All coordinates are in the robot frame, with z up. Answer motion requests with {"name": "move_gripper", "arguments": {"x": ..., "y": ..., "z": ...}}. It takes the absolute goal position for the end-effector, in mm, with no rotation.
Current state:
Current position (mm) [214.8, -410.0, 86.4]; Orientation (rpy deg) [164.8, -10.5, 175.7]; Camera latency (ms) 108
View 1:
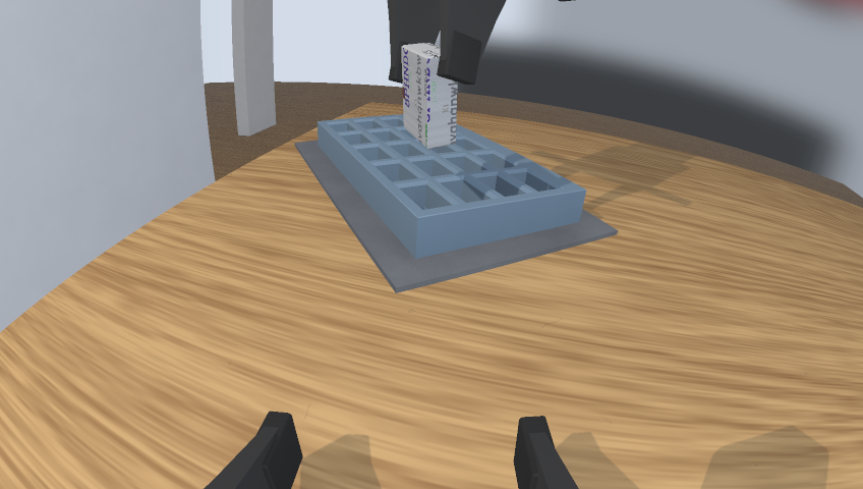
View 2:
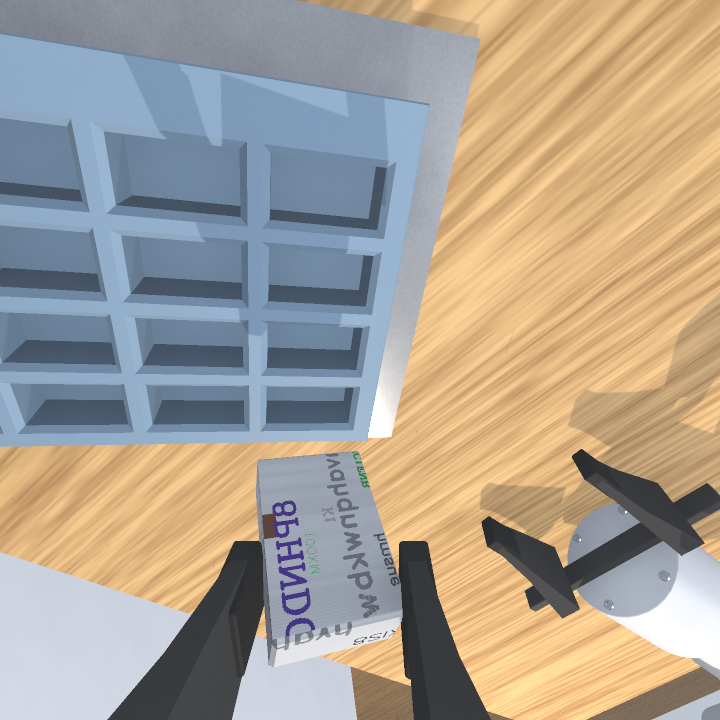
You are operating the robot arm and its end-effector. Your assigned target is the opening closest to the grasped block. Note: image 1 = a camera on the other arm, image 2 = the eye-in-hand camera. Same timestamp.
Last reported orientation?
[164.8, -10.5, 175.7]

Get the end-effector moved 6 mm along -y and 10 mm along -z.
{"name": "move_gripper", "arguments": {"x": 214.8, "y": -416.0, "z": 76.4}}

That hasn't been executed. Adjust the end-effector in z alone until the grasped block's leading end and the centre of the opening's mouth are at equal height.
{"name": "move_gripper", "arguments": {"x": 214.8, "y": -410.0, "z": 55.5}}
